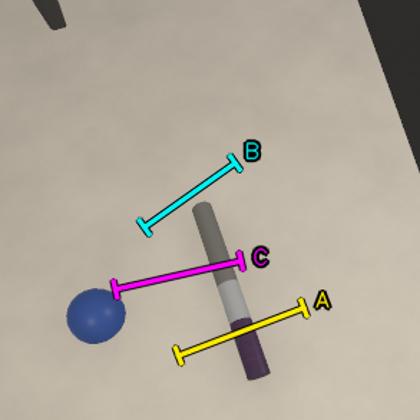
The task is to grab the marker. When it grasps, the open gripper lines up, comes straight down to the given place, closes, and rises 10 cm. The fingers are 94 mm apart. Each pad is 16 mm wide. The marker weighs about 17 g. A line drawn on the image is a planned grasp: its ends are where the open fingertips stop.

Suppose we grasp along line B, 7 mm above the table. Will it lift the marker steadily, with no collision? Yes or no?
No
